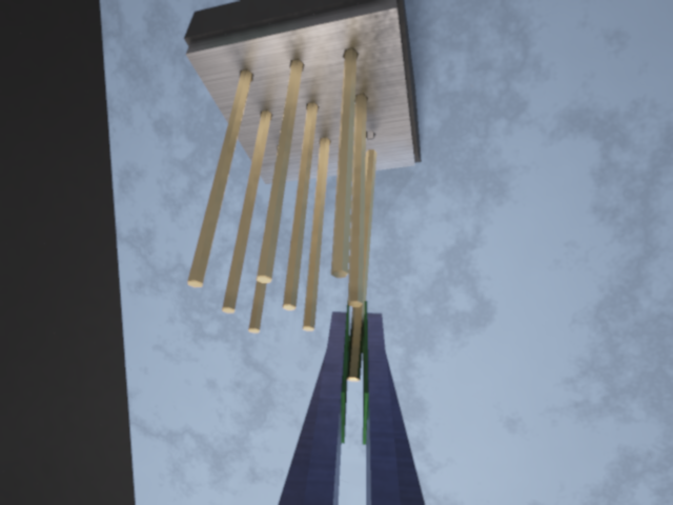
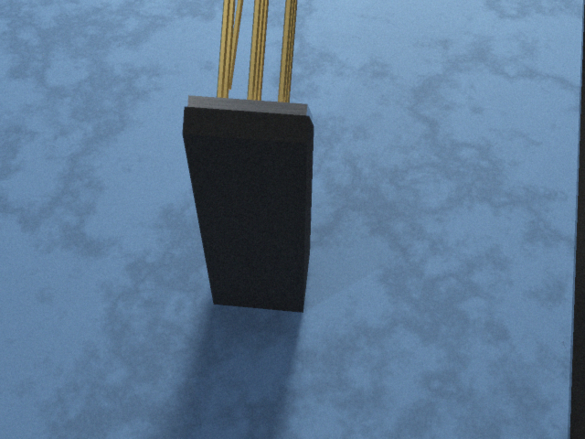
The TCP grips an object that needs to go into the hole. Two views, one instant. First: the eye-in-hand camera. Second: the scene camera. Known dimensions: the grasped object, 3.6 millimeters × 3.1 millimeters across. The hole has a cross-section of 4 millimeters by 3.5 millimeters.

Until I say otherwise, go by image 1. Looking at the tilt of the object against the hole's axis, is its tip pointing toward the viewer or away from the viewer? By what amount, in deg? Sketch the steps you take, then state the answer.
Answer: If it were straight, the object would be seen about 46° from end-on
It's seen about 48° from end-on
Its back end leans 48 - 46 = 2° away from the viewer, so its tip points toward the viewer
=> Toward, 2°
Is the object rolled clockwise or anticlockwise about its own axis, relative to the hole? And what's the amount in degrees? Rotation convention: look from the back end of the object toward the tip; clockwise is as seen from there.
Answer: Hard to tell from this view: probably between 17° clockwise and 14° anticlockwise. I'd look again from closer, or from another side.
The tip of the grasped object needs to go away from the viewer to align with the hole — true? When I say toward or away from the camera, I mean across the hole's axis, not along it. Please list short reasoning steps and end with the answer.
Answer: Image 1: tip at [371, 152], hole at [369, 135]
Image 2: tip at [228, 89], hole at [229, 106]
Let g be the gap along the axis, d the offset away from image 1's camera, and s the offset to the right in image 1
s ≈ 0.8 mm
In image 1 it looks 5.3 mm out along the axis: 0.69 g + 0.72 d = 5.3
In image 2 it looks 9.2 mm out along the axis: 1.0 g - 0.09 d - 0.03 s = 9.2
Solving: g = 9.1 mm, d = -1.4 mm
=> Yes
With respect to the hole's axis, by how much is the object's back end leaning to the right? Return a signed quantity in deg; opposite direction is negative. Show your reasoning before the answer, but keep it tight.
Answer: Tip at [371, 152]
50 mm back along its center line: [360, 294]
If it were straight, that would be at [370, 292]
The difference has a component of 10.3 px to the left
At about 3.76 px/mm, that's 10.3 / 3.76 = 2.7 mm
Its back end leans asin(2.7 / 50) = 3° that way, so its tip points to the right
=> -3
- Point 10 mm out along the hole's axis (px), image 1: [369, 157]
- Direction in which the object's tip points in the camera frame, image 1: [0.10, -0.88, 0.46]
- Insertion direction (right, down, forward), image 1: [0.05, -0.87, 0.49]
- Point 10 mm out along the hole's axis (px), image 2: [230, 88]
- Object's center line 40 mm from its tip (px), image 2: [238, 17]
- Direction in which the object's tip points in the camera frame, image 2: [-0.14, 0.99, 0.04]
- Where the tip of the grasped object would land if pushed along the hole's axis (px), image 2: [227, 106]
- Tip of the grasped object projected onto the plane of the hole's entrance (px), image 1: [371, 132]
